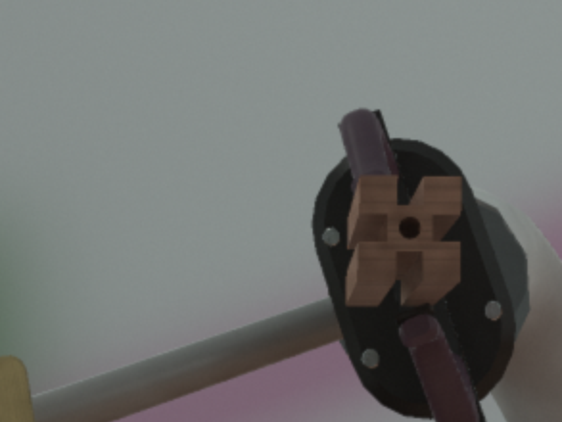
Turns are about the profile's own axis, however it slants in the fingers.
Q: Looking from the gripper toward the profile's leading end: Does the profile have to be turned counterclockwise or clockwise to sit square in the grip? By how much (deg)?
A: Clockwise, 20 deg
